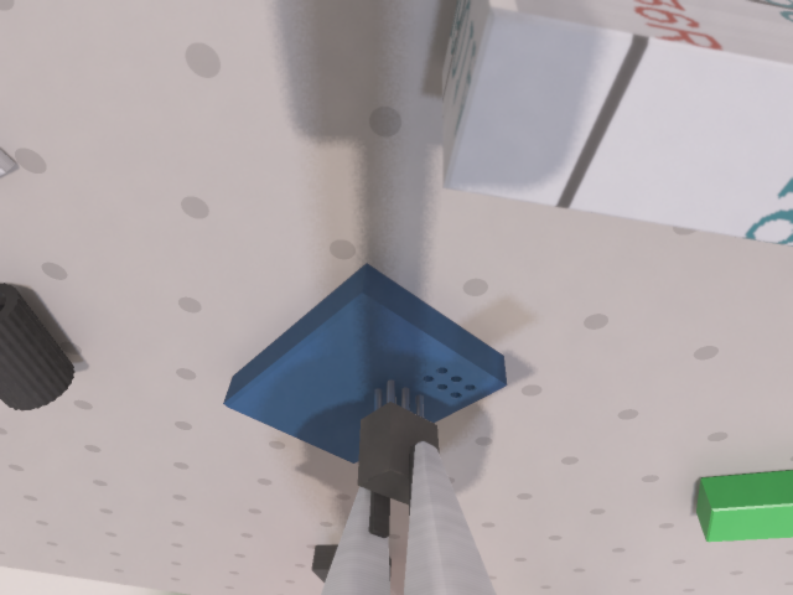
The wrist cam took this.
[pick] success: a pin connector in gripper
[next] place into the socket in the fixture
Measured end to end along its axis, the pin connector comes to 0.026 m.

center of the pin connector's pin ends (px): (399, 393)
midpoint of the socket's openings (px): (449, 383)
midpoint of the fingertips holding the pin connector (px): (400, 458)
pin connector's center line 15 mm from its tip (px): (399, 445)
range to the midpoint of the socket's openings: 13.7 cm
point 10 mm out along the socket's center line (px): (449, 417)
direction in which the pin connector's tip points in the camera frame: [0.00, -0.71, 0.70]
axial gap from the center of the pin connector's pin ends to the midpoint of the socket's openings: 0.6 mm
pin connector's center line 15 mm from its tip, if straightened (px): (395, 445)
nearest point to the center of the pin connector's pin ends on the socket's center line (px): (449, 385)
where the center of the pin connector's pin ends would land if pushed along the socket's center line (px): (399, 392)
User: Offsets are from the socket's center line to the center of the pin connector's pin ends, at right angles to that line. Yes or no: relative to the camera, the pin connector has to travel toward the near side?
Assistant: Yes
